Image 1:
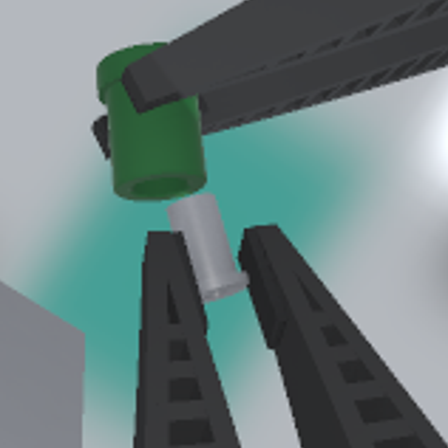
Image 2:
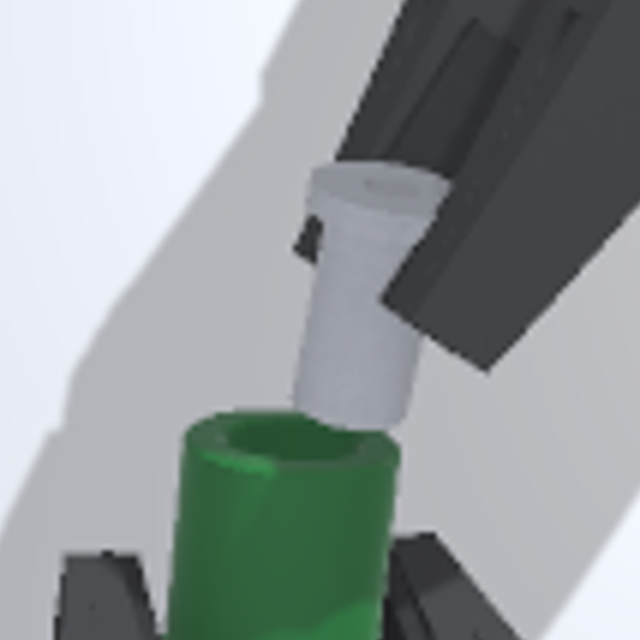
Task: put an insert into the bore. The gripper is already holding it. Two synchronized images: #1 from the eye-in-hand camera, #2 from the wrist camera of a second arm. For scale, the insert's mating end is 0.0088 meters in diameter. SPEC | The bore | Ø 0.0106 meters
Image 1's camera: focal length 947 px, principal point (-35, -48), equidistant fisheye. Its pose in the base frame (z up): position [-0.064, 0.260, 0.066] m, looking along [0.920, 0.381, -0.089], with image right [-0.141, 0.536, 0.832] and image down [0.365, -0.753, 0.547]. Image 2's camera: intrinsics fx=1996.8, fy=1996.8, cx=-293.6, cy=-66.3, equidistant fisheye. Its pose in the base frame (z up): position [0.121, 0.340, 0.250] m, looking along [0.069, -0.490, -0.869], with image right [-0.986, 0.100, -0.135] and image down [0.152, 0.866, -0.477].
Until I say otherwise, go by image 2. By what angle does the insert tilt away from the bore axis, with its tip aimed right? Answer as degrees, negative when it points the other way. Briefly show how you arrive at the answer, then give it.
Tip at (349, 405)
10 mm back along its center line: (374, 279)
If it were straight, that would be at (361, 272)
The difference has a component of 13.4 px right
At about 13.67 px/mm, that's 13.4 / 13.67 = 1.0 mm
Its rear end leans asin(1.0 / 10) = 6° that way, so its tip points left
Answer: -6

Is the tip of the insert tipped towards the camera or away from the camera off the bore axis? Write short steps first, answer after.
If it were straight, the insert would be seen about 74° from end-on
It's seen about 67° from end-on
Its rear end leans 74 - 67 = 7° towards the camera, so its tip points away from the camera
Answer: away

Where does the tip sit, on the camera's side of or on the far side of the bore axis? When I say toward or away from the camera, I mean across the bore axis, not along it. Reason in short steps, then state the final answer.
Image 2: tip at (349, 405), bore at (292, 438)
Image 1: tip at (190, 203), bore at (160, 188)
Let g be the gap along the axis, d the offset away from image 2's camera, and s the offset to the right in image 2
s ≈ 4.0 mm
In image 2 it looks 2.7 mm out along the axis: 0.96 g + 0.29 d = 2.7
In image 1 it looks 5.0 mm across the axis (right is positive): -0.81 d + 0.58 s = 5.0
Solving: g = 3.8 mm, d = -3.3 mm
Answer: camera's side
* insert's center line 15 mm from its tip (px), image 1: (213, 283)
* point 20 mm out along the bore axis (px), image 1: (169, 297)
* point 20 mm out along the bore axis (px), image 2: (314, 177)
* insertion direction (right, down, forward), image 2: [-0.03, 1.00, 0.05]
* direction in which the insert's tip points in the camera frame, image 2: [-0.08, 0.97, 0.21]
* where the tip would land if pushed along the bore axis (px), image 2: (344, 454)
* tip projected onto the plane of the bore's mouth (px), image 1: (188, 182)
